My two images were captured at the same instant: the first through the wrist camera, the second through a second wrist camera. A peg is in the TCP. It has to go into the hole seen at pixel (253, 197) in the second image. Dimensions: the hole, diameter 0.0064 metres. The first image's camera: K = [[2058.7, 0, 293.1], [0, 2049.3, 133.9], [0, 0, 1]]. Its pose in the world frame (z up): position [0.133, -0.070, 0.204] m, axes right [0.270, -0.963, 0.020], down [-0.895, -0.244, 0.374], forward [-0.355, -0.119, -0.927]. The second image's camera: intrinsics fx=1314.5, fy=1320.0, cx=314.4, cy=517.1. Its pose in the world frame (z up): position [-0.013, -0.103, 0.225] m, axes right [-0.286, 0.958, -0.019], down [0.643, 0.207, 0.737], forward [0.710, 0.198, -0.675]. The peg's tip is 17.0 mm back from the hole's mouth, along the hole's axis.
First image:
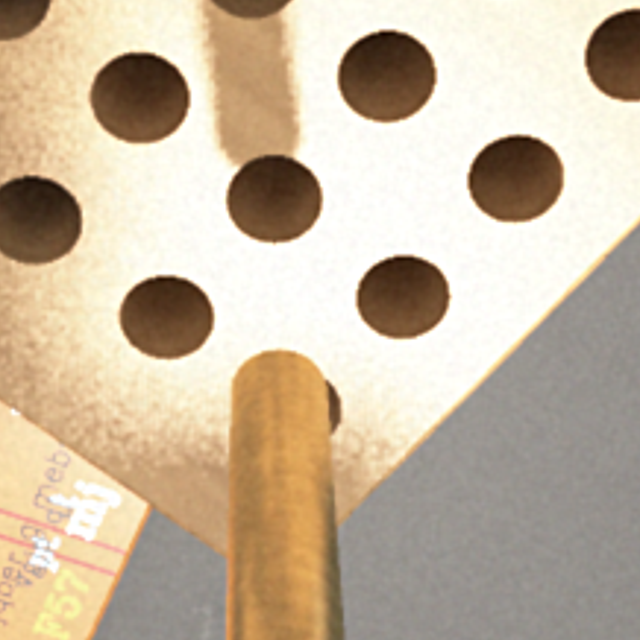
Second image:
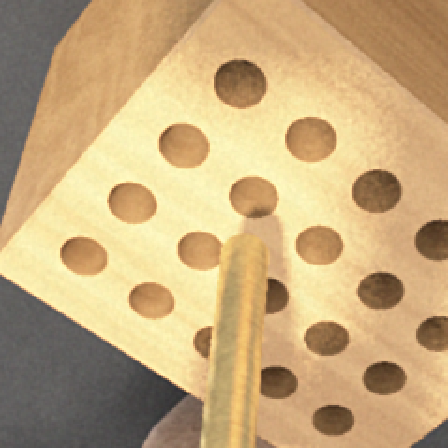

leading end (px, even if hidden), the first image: [278, 386]
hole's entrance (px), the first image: [274, 200]
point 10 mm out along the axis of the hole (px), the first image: [276, 267]
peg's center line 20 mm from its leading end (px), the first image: [284, 586]
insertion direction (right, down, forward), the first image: [-0.02, -0.37, 0.93]
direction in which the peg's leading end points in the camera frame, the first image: [-0.02, -0.37, 0.93]
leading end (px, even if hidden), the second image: [245, 250]
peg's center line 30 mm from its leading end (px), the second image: [228, 431]
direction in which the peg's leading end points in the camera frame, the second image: [0.02, -0.74, 0.68]
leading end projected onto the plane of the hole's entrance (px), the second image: [252, 168]
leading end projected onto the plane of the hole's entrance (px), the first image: [275, 259]
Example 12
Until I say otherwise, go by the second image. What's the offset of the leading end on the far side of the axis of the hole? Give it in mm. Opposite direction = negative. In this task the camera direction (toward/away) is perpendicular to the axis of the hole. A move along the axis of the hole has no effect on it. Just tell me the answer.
-4.2
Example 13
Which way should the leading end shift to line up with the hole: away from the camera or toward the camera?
away
